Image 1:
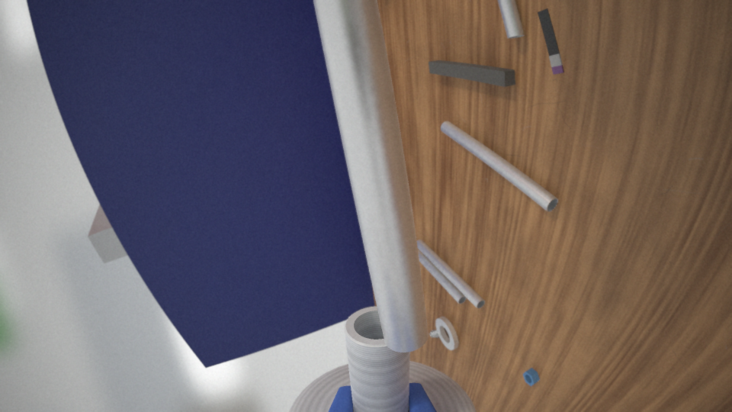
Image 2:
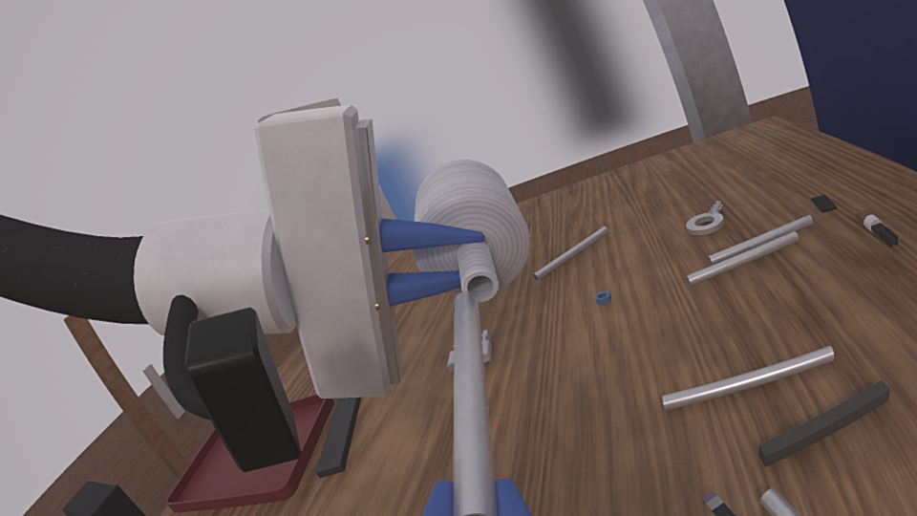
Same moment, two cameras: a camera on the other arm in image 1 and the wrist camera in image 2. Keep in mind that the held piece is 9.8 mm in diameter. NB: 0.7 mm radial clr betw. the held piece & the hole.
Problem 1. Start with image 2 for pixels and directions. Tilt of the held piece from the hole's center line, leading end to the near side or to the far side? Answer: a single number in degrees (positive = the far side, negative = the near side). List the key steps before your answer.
If it were straight, the held piece would be seen about 32° from end-on
It's seen about 25° from end-on
Its tail end leans 32 - 25 = 7° to the near side, so its leading end points to the far side
Answer: 7
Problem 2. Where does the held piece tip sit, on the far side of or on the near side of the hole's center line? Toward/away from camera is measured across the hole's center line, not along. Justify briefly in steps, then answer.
Image 2: leading end at (466, 302), hole at (480, 287)
Image 1: leading end at (406, 336), hole at (377, 324)
Let g be the gap along the axis, d the offset away from image 2's camera, and s the offset to the right in image 2
s ≈ -6.9 mm
In image 2 it looks 4.9 mm out along the axis: 0.51 g + 0.86 d + 0.03 s = 4.9
In image 1 it looks -3.1 mm out along the axis: 0.79 g + 0.07 d + 0.61 s = -3.1
Solving: g = 0.9 mm, d = 5.4 mm
Answer: far side
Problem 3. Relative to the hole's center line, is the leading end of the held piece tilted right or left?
right
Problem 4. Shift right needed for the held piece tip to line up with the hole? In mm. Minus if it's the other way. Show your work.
Leading end at (466, 302), hole at (480, 287)
Gap along the axis ≈ 1.0 mm
Pushed straight in, it lands at (465, 300)
Its miss has a component of 16.6 px left
Scale that way ≈ 2.4 px/mm
Offset = 16.6 / 2.4 = 6.9 mm
Answer: 6.9
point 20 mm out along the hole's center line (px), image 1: (373, 248)
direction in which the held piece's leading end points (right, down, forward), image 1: [0.18, 0.91, 0.38]
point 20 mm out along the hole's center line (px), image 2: (485, 313)
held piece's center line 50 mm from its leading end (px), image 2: (469, 367)
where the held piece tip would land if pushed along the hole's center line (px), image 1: (406, 339)
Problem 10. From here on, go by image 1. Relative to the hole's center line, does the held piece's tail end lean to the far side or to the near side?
near side
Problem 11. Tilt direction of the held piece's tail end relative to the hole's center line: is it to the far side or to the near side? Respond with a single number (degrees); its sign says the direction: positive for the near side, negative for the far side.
3
